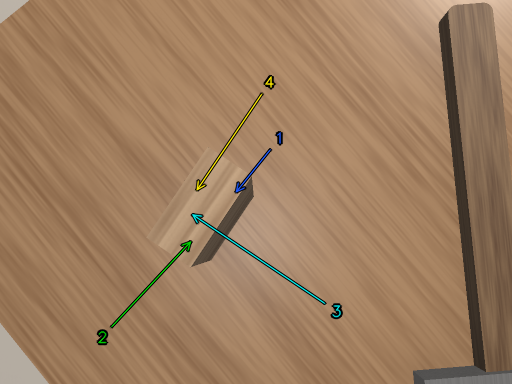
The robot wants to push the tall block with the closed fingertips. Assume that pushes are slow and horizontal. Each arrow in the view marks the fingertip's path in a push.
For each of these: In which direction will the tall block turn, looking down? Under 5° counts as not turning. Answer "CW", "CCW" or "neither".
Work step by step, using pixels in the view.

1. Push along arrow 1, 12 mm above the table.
Center of mass: [209, 213]
Path: [270, 149] to [236, 191]
The line of the push goes through the center of mass.
That leaves almost no lever to turn it.
Answer: neither
